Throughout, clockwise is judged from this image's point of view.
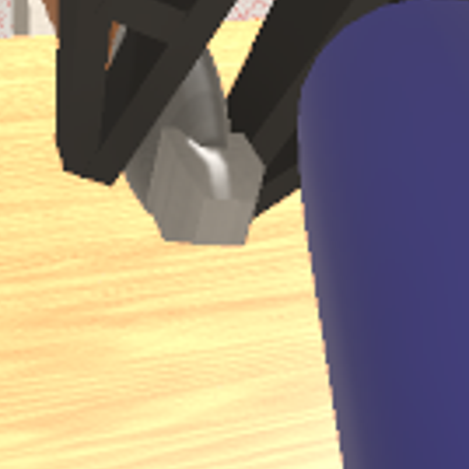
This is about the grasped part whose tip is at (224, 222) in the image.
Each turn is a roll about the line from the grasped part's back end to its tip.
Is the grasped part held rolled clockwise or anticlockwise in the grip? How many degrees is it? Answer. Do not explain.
anticlockwise, 15.8°

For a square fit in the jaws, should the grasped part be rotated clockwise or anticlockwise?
clockwise
